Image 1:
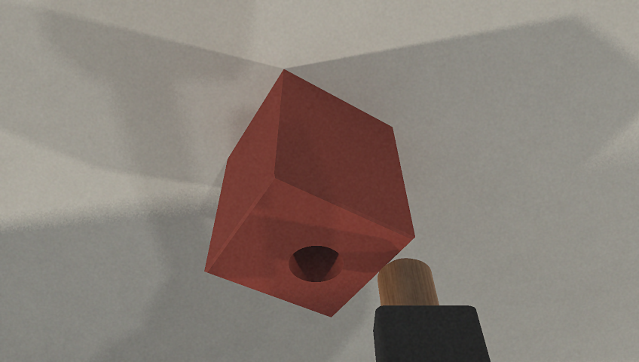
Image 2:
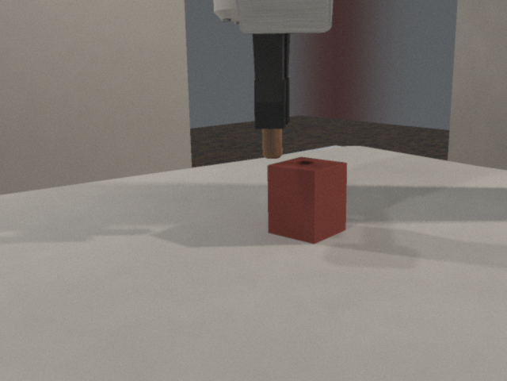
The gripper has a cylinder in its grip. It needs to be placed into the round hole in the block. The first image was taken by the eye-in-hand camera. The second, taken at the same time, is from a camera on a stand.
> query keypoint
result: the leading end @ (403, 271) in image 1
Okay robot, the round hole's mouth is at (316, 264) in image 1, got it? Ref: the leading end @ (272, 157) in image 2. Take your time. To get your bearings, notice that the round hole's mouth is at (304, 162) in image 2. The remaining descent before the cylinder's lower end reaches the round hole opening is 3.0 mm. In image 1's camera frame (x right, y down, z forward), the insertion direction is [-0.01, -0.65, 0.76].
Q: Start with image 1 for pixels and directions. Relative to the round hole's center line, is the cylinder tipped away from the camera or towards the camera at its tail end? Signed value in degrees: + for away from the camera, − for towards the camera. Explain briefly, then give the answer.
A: If it were straight, the cylinder would be seen about 51° from end-on
It's seen about 51° from end-on
Its tail end leans 51 - 51 = 0°
So: 0
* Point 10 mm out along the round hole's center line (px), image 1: (316, 302)
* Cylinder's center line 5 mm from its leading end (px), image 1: (406, 290)
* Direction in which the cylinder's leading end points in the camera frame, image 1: [-0.02, -0.65, 0.76]
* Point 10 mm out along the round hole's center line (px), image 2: (304, 145)
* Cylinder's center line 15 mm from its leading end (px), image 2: (272, 132)
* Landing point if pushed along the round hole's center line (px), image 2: (272, 162)
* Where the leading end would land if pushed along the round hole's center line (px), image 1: (401, 260)
